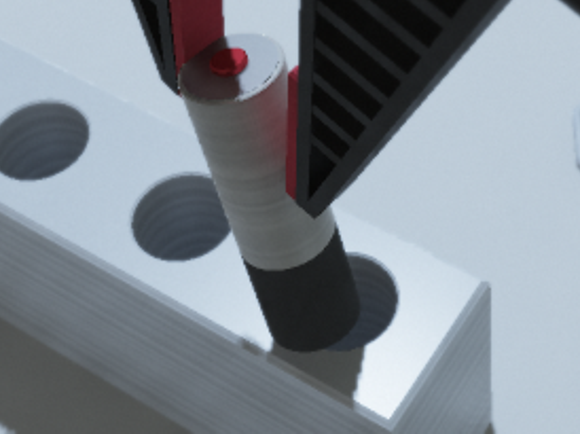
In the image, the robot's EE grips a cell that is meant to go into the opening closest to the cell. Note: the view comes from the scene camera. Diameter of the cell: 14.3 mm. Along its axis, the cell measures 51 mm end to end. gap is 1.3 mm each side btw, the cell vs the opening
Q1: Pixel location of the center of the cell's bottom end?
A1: [314, 314]
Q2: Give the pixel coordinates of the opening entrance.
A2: [343, 300]
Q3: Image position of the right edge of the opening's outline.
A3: [396, 290]
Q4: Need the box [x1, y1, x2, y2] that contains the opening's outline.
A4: [288, 254, 397, 349]
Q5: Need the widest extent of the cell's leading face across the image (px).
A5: 97 px
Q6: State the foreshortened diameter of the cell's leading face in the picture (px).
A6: 71 px
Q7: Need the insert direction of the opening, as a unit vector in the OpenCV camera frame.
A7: [0.01, 0.72, 0.69]
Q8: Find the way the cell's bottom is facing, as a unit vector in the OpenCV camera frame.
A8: [0.15, 0.81, 0.57]
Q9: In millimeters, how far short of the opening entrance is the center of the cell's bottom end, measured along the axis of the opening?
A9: 4.9 mm
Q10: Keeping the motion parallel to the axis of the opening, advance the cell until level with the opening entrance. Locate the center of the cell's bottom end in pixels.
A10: [317, 331]
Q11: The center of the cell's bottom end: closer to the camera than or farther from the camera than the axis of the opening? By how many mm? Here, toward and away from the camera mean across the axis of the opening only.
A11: Closer, 4.6 mm
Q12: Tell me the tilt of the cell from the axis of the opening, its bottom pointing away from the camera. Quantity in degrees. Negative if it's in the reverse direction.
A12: -10
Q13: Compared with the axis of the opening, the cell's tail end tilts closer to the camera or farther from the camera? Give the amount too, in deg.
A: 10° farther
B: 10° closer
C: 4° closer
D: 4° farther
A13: A
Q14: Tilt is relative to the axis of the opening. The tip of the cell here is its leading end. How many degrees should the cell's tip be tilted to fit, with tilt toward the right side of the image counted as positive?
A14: -6°
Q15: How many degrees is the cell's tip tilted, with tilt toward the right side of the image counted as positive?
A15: 6°
